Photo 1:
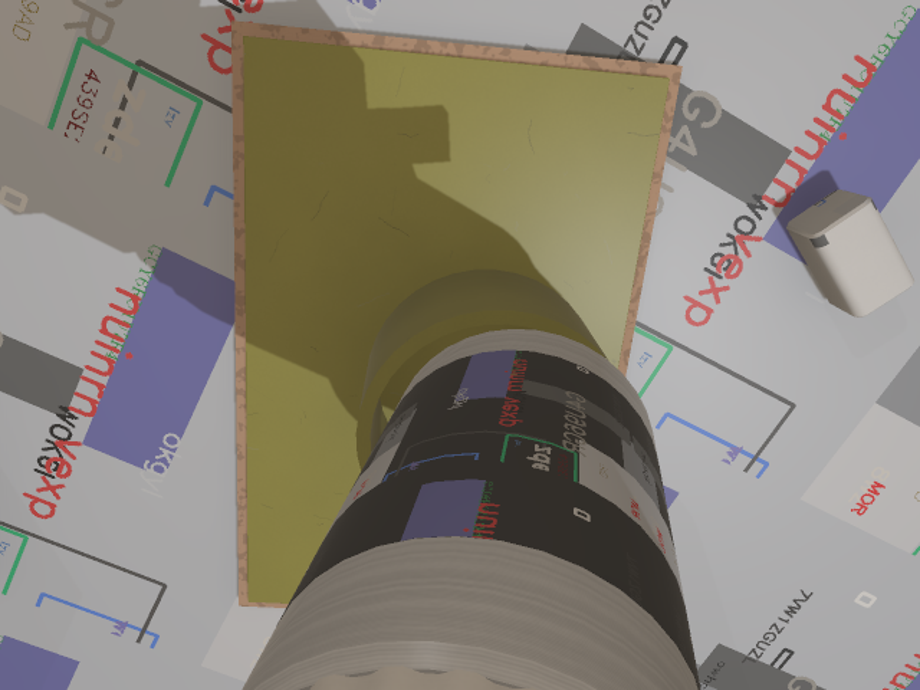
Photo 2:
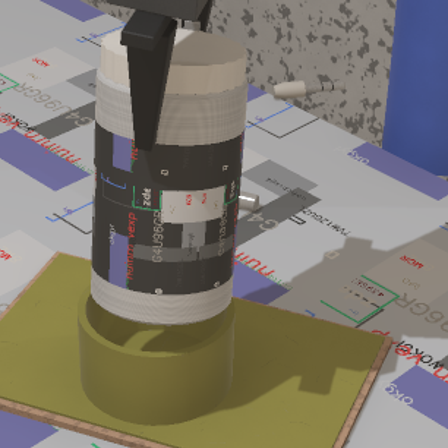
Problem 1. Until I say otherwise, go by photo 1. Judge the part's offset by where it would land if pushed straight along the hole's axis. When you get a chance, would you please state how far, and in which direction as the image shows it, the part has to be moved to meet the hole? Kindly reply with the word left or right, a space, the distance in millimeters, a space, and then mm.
left 6 mm

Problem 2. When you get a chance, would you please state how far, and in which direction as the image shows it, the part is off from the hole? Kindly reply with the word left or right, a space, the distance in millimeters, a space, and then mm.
right 6 mm

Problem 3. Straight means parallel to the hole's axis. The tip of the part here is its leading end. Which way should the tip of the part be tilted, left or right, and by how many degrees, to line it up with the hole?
Left, 12 degrees

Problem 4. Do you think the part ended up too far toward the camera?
Yes

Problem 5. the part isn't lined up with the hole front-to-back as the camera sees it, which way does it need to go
back, away from the camera

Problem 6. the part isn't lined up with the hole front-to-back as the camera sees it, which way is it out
forward, toward the camera
